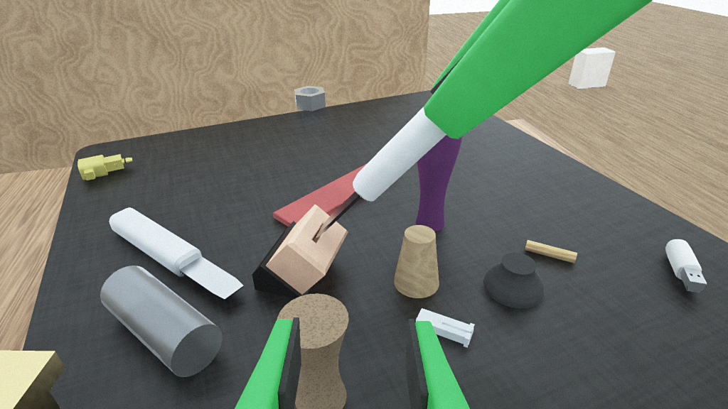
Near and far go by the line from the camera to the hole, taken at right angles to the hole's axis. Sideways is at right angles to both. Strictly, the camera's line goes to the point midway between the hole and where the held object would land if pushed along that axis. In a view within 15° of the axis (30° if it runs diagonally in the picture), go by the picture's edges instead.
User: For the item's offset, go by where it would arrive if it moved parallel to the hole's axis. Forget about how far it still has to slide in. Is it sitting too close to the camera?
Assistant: Yes
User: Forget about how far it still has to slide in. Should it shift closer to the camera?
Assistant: No
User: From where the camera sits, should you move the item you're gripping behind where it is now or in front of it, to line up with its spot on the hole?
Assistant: Behind
